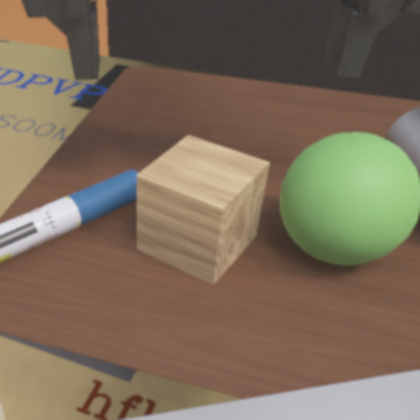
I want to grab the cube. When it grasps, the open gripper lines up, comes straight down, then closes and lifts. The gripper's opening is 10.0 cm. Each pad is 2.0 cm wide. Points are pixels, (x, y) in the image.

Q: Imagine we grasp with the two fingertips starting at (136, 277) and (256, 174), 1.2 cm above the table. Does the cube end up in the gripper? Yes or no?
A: Yes
